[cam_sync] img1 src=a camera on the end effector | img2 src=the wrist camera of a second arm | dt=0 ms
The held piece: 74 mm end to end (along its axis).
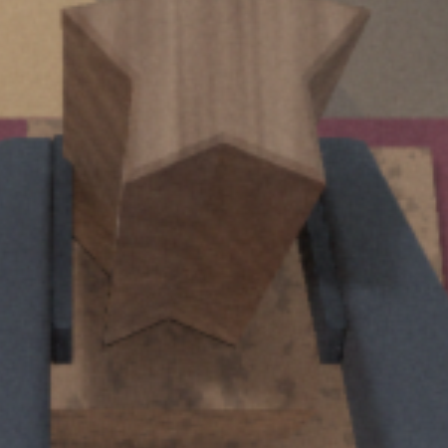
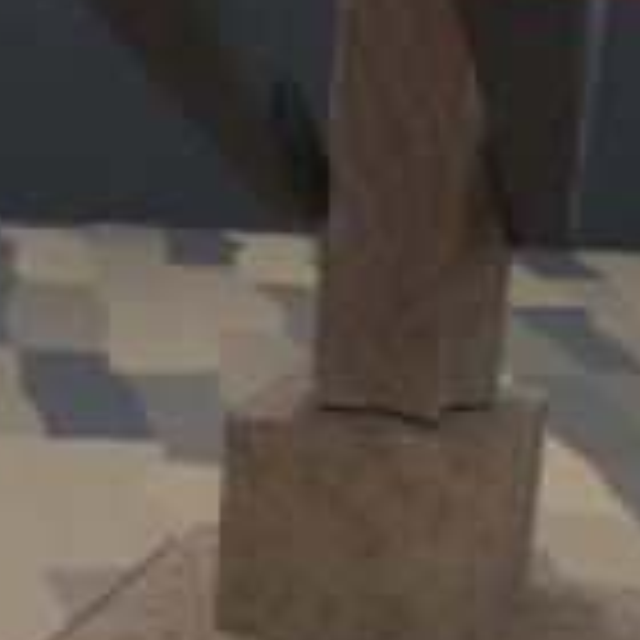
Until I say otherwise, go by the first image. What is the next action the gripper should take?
It's lined up and straight, so slide it straight in.

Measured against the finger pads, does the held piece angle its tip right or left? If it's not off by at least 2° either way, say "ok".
ok
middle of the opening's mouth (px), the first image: [167, 259]
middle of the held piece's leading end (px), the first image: [167, 258]
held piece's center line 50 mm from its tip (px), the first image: [197, 139]
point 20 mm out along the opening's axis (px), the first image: [177, 219]
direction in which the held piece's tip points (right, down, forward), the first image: [0.00, 0.38, 0.93]
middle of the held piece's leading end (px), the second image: [395, 399]
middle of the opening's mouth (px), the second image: [396, 401]
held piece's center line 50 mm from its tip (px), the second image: [426, 47]
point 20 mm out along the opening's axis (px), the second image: [407, 265]
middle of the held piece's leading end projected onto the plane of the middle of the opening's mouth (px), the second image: [395, 401]
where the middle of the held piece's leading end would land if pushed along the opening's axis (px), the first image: [166, 259]

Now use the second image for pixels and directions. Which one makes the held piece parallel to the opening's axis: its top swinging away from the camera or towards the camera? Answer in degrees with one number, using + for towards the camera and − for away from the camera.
0.3
